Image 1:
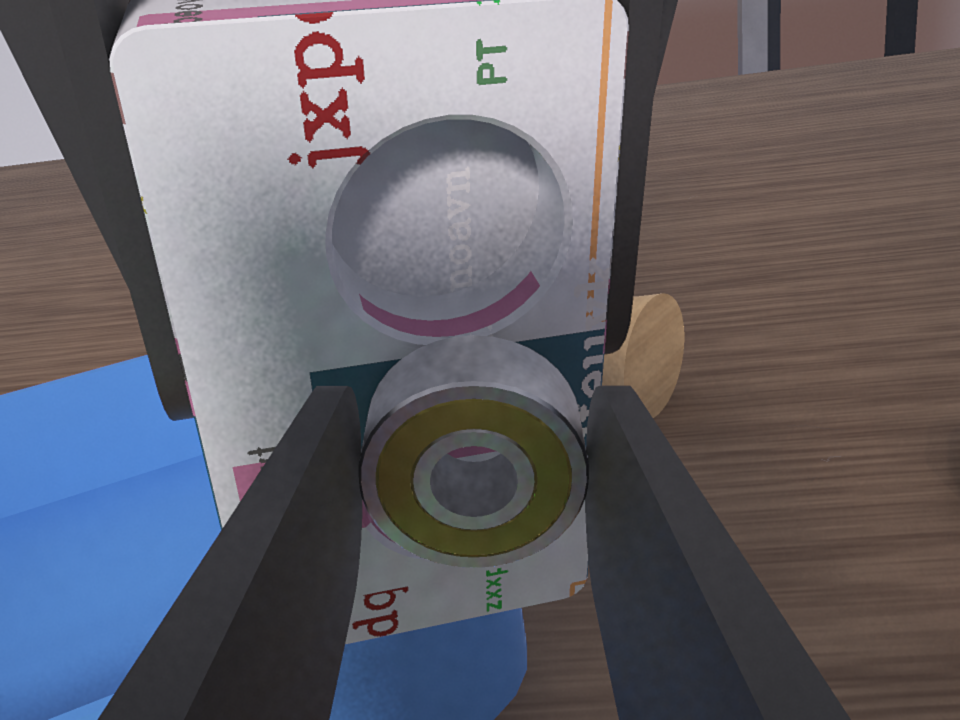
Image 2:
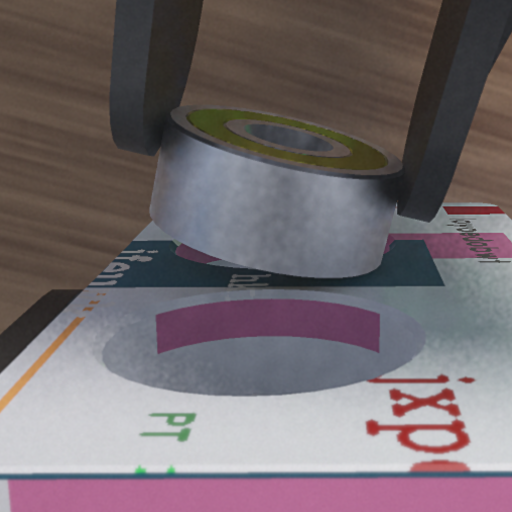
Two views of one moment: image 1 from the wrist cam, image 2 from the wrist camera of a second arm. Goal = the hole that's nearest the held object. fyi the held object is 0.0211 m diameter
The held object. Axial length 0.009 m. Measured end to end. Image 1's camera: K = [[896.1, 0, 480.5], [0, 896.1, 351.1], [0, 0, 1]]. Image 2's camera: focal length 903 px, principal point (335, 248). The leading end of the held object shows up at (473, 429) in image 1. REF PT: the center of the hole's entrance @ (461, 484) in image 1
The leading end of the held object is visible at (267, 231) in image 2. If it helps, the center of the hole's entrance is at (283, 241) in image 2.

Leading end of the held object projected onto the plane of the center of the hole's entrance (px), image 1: (466, 410)
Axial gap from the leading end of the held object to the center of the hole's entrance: 3.1 mm

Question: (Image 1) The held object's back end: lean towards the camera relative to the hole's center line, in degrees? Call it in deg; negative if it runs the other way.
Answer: 8
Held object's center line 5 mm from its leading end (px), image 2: (279, 177)
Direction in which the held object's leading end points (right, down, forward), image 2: [-0.23, 0.93, 0.30]

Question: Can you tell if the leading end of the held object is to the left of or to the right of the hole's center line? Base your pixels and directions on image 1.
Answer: Right
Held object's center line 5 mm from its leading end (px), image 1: (473, 458)

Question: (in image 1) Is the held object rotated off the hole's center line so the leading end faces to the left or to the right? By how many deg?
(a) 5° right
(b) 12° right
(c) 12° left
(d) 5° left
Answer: b

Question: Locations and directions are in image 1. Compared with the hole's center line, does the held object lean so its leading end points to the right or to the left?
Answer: Right

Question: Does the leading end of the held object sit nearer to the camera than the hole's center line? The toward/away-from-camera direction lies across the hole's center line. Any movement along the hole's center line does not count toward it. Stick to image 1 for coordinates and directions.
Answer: Yes

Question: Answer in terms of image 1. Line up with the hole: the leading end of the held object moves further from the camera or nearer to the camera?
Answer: Further
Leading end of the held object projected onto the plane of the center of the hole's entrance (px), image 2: (268, 264)

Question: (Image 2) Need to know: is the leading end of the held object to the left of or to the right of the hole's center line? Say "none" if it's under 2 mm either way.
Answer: none

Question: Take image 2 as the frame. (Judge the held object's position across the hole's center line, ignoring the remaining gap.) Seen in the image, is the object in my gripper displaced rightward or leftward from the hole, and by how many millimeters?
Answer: Leftward, 1.5 mm

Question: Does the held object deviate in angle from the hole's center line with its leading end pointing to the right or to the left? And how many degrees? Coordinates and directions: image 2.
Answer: Left, 13°
